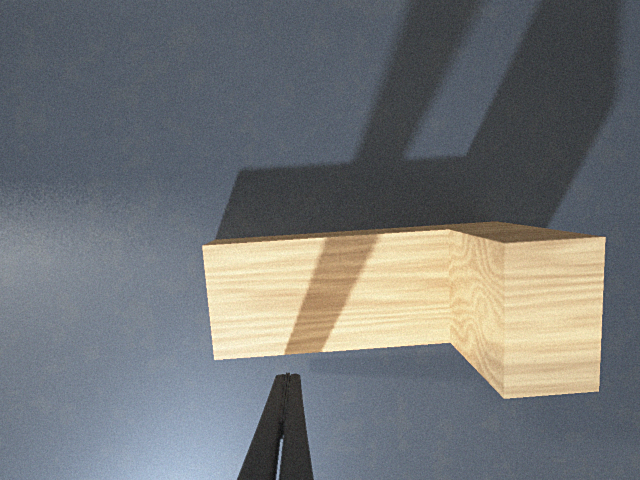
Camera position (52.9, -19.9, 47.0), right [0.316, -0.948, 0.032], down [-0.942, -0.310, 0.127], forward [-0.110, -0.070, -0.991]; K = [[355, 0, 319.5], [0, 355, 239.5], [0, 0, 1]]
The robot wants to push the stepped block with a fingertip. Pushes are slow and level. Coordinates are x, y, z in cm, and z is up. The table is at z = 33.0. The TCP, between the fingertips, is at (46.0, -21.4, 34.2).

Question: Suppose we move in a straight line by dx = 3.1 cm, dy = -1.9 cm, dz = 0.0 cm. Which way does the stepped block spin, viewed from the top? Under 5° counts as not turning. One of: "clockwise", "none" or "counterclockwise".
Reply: clockwise

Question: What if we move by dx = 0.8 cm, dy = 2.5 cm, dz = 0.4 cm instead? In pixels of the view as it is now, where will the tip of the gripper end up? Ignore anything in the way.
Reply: (229, 348)

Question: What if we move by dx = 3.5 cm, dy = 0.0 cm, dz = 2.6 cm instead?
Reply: (319, 318)

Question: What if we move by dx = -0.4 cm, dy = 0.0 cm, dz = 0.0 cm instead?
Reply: (285, 388)
